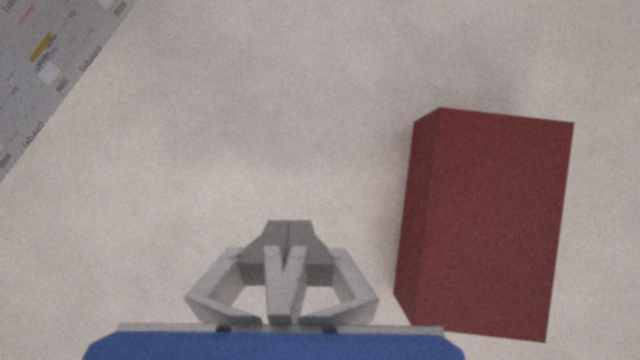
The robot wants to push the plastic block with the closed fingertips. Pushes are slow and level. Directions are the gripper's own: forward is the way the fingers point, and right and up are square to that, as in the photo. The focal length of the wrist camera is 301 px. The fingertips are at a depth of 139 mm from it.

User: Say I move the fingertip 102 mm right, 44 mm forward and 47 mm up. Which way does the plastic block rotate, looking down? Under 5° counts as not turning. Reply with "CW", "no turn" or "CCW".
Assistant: CW

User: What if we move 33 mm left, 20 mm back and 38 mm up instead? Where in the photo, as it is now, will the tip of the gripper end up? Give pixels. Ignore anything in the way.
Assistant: (179, 212)
